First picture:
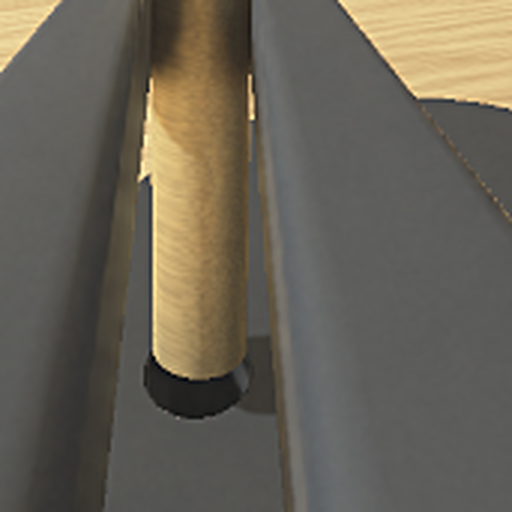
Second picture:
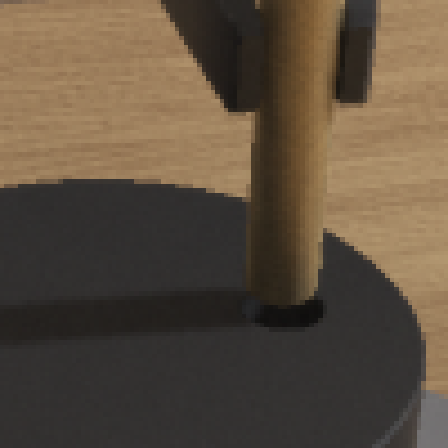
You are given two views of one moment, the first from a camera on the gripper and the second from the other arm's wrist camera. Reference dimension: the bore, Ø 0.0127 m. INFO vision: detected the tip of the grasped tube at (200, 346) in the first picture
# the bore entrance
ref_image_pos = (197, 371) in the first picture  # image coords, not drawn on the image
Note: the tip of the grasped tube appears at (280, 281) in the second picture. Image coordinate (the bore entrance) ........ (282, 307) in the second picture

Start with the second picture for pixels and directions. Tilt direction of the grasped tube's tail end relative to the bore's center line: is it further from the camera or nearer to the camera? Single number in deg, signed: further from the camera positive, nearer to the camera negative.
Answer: -11
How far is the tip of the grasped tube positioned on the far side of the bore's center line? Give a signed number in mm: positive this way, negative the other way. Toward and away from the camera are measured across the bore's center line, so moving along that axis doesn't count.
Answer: 0.2
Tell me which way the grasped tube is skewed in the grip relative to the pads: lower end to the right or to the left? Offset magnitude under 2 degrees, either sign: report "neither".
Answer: neither
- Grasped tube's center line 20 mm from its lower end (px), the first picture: (200, 197)
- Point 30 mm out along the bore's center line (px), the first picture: (185, 180)
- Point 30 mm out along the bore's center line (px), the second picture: (296, 136)
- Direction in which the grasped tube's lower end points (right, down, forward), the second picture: [0.07, 0.72, 0.69]
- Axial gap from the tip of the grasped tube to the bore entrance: 4.6 mm
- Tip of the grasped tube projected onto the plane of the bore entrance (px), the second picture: (278, 306)
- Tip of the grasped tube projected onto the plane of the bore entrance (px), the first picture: (201, 373)
